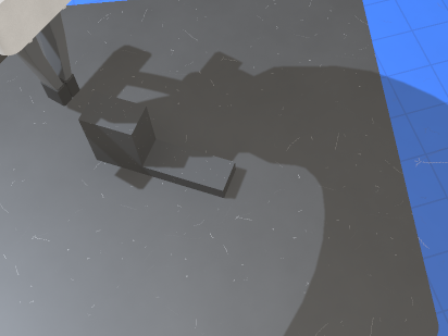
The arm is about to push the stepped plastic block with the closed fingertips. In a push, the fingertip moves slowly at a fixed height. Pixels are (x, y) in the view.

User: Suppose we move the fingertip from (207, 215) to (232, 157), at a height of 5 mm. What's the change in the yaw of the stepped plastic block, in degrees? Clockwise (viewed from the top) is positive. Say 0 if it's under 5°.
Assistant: -30

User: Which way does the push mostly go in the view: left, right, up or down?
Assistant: up
